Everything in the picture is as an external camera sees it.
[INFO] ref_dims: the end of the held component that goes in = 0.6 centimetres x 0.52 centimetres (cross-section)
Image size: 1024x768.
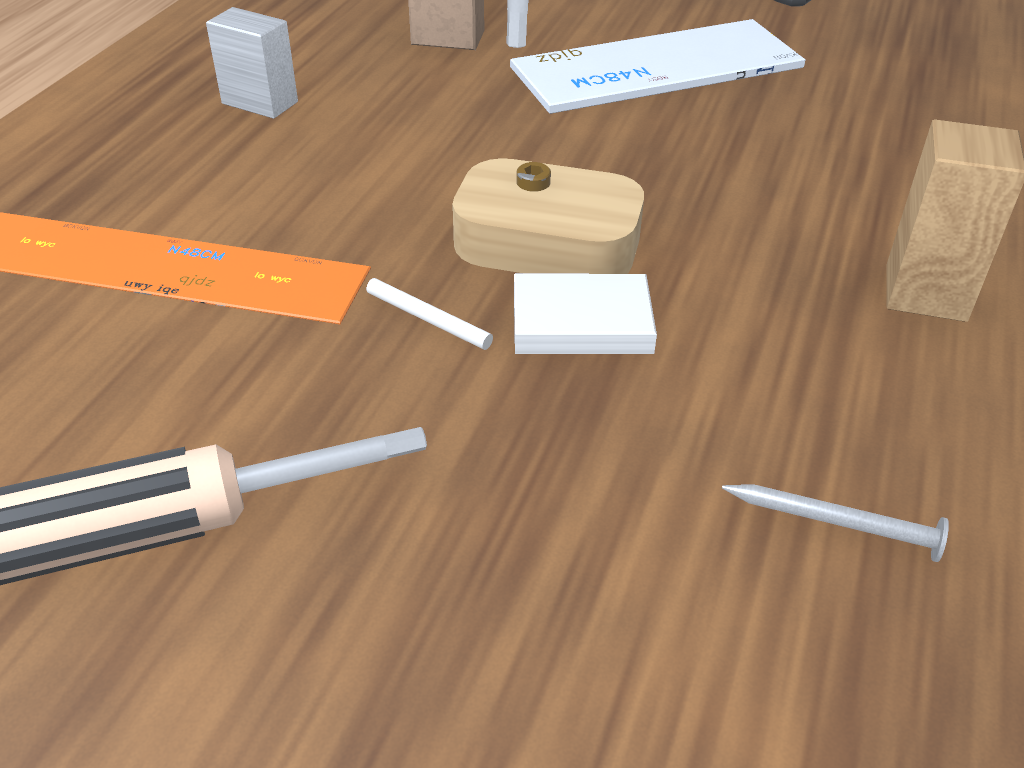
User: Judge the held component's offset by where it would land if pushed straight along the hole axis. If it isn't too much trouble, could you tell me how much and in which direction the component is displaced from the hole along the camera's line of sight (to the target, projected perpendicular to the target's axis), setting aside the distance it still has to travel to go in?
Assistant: 3.4 mm away from the camera
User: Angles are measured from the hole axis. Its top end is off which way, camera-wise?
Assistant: Away from the camera.
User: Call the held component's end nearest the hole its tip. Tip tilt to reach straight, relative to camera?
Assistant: 10° away from the camera.
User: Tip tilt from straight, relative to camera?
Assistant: 10° toward the camera.
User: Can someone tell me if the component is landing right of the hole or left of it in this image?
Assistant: It's landing left of it.
